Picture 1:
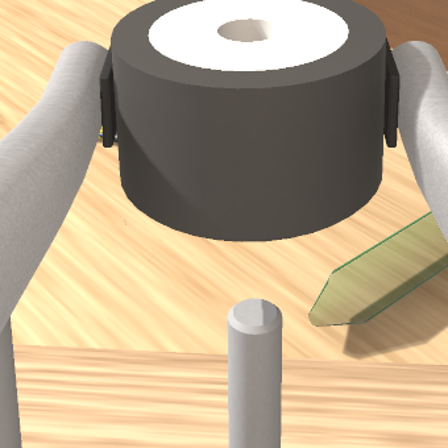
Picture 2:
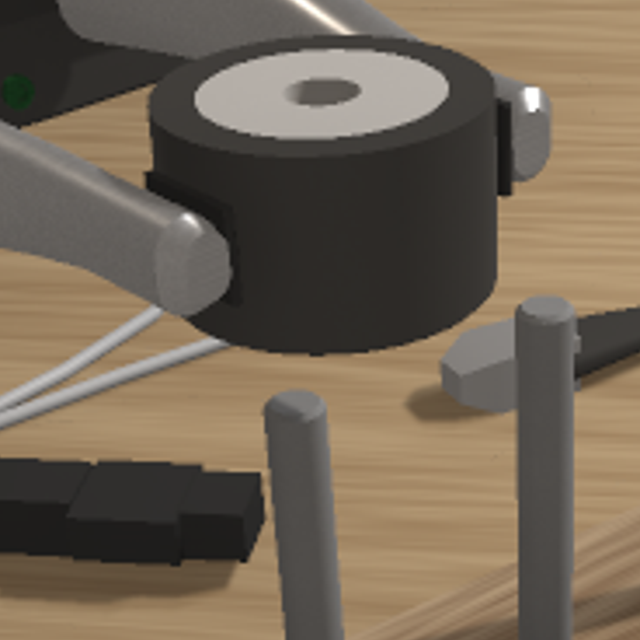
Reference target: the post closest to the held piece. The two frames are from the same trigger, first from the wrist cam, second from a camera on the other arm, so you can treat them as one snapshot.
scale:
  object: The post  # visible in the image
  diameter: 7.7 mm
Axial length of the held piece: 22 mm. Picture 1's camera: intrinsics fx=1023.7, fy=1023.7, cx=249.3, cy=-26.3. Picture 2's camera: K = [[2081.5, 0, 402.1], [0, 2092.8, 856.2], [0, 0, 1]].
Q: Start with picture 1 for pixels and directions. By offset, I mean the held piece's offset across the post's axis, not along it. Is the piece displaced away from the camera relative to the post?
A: Yes
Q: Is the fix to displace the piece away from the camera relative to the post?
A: No
